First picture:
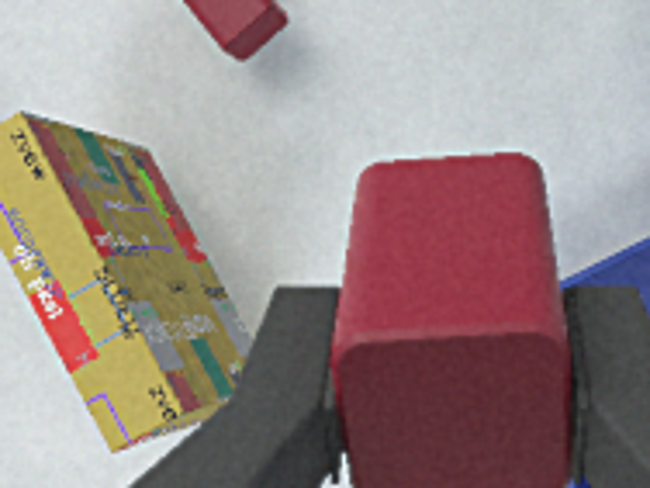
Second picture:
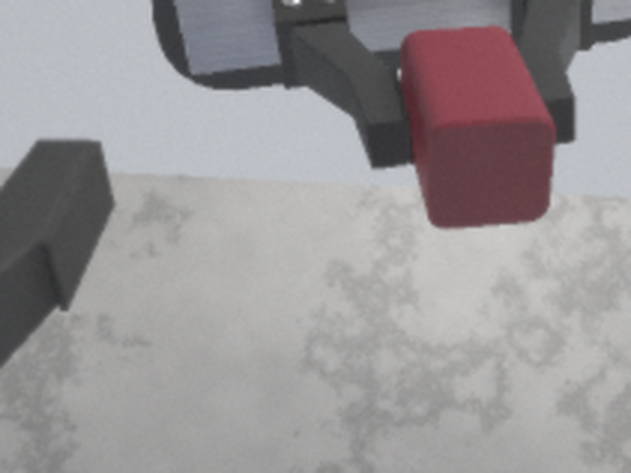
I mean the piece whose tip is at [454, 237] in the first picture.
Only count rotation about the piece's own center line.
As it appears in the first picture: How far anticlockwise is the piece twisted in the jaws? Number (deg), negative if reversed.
4
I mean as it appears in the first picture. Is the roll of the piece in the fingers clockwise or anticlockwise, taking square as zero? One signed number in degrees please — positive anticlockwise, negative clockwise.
4
